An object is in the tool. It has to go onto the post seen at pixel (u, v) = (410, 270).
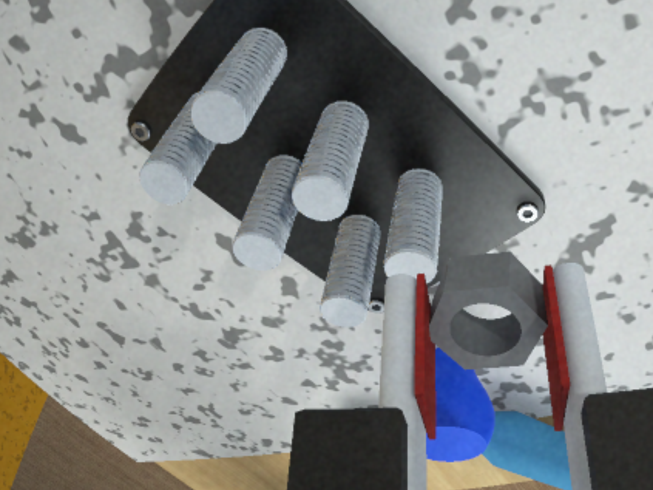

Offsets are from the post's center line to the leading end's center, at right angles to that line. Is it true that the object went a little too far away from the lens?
No

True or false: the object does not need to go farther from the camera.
False

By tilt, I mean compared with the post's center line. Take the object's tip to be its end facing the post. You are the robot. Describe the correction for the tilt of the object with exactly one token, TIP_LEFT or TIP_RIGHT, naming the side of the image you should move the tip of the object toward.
TIP_LEFT

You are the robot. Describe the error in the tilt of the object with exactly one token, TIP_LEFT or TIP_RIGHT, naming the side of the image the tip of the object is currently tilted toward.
TIP_RIGHT

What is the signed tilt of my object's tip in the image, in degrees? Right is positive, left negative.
5°

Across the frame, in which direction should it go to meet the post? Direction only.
left

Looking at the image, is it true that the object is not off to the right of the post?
No

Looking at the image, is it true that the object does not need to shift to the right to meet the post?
Yes

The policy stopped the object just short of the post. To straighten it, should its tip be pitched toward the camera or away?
Its tip should be pitched toward the camera.

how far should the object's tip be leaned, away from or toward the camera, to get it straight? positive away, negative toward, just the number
-8°

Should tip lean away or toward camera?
toward
